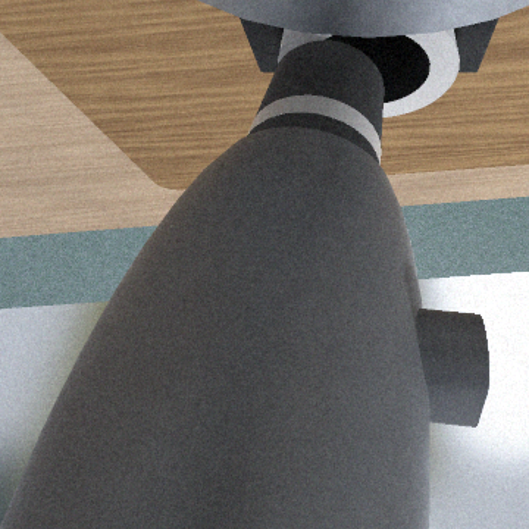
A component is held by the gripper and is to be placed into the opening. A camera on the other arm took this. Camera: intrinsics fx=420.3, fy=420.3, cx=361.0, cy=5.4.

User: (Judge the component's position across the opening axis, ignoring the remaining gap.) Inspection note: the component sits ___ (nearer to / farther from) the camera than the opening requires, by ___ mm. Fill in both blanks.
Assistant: Farther from, 1.1 mm
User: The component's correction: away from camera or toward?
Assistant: Toward the camera.
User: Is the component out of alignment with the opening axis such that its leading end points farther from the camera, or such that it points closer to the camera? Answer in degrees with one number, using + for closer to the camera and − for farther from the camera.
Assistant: -15
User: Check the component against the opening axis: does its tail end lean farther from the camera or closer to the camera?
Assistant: closer
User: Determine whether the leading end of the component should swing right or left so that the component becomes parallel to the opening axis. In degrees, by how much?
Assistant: 5° left
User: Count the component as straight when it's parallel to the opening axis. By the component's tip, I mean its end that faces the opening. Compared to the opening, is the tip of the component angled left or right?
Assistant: Right.
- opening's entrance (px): x=368, y=70
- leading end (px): x=329, y=84
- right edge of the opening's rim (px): x=429, y=72
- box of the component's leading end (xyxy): [278, 40, 381, 122]
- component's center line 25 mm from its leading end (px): x=303, y=196
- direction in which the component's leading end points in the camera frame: [0.08, -0.47, 0.88]
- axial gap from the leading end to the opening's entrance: 2.9 mm
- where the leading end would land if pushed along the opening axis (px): x=330, y=71
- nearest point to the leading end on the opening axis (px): x=368, y=82
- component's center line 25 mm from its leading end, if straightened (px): x=318, y=220
